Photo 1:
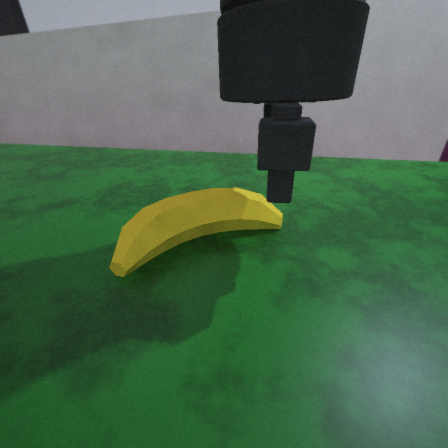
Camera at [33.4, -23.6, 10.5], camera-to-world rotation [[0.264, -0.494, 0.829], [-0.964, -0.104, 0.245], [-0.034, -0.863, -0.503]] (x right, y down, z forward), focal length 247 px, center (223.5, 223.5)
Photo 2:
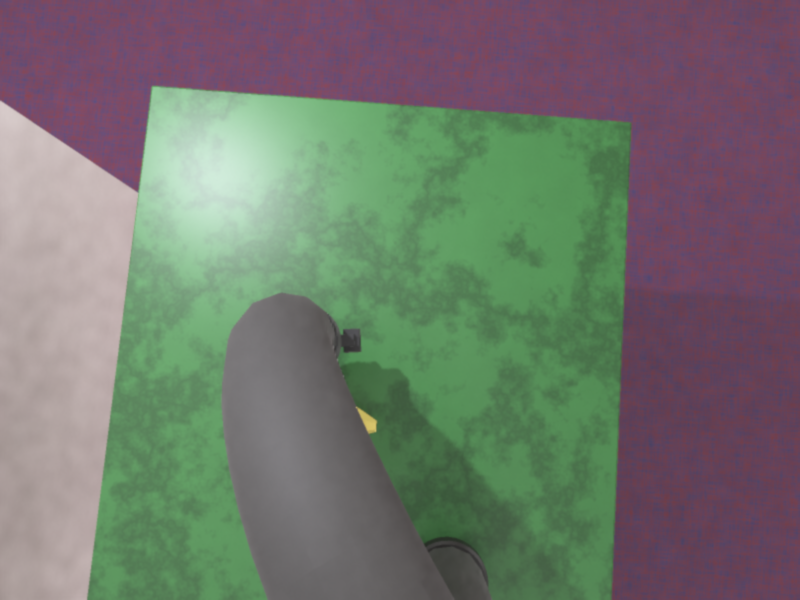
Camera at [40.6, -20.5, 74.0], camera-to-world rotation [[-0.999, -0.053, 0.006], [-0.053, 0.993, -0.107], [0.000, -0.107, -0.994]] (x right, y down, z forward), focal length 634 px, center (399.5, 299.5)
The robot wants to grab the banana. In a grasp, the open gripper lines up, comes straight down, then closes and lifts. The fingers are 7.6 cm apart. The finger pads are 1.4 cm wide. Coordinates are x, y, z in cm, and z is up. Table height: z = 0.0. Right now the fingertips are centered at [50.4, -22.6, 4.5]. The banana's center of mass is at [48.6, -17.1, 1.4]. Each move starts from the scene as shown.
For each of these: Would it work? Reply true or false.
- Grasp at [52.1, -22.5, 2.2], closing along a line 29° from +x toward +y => false
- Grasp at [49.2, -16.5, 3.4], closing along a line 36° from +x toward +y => false
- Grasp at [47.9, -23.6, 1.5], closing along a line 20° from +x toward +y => false
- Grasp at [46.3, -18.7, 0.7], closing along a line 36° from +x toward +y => false
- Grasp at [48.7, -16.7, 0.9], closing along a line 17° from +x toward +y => true
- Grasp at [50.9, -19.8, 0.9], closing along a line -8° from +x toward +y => true
